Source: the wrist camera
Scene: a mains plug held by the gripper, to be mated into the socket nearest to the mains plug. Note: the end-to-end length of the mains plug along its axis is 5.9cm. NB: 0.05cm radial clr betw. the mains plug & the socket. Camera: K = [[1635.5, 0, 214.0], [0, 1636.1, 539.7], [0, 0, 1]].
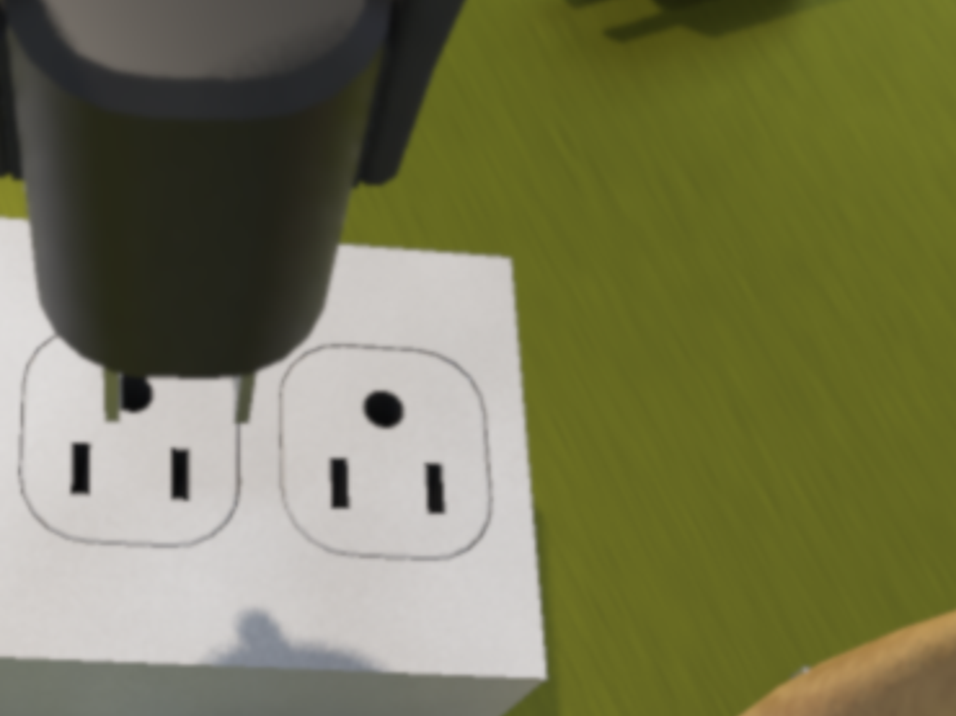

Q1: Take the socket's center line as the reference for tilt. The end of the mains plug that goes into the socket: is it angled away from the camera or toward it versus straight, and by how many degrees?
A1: Away from the camera, 2.0°

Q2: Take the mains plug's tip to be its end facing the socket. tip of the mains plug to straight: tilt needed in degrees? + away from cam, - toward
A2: -2.0°

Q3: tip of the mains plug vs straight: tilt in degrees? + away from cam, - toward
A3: +2.0°

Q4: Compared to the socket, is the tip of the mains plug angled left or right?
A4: Right.

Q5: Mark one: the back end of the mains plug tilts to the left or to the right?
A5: left

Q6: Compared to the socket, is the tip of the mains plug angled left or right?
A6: Right.

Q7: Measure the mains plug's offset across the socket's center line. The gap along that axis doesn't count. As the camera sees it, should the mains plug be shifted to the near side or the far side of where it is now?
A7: the far side
